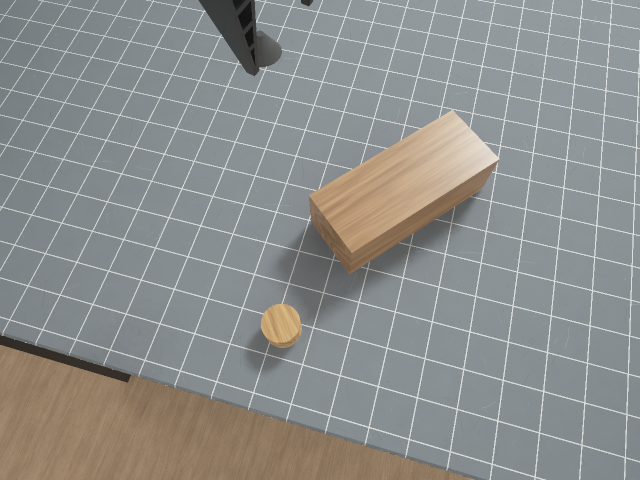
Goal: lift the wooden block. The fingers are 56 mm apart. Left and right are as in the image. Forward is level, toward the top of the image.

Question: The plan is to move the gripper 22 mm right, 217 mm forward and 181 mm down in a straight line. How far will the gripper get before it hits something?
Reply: All the way
